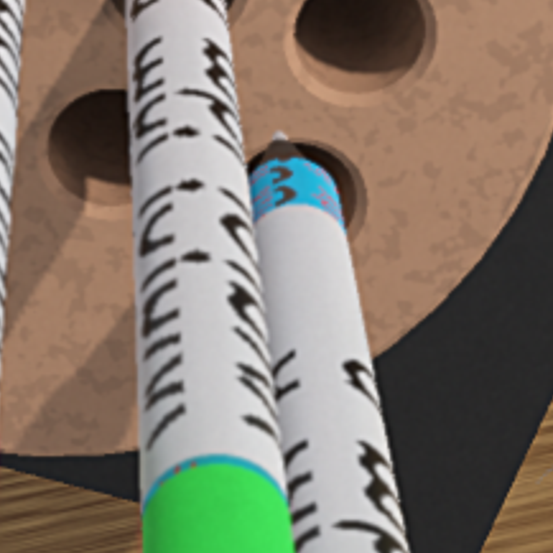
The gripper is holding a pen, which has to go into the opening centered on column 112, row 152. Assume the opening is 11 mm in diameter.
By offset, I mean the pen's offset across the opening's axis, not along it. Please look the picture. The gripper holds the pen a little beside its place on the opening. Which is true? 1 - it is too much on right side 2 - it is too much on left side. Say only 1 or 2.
1
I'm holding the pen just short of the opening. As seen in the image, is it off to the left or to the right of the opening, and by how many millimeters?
To the right, 14 mm
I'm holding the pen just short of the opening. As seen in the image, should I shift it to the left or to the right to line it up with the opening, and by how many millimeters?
To the left, 14 mm
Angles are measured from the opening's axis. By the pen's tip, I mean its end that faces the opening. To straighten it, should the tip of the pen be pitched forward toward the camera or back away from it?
The tip should be pitched forward toward the camera.
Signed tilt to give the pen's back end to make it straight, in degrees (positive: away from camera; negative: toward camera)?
+3°
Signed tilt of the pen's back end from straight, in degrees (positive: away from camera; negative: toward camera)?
-3°
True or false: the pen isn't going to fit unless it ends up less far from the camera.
False
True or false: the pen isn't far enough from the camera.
True
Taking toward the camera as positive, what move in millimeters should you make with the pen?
-1 mm
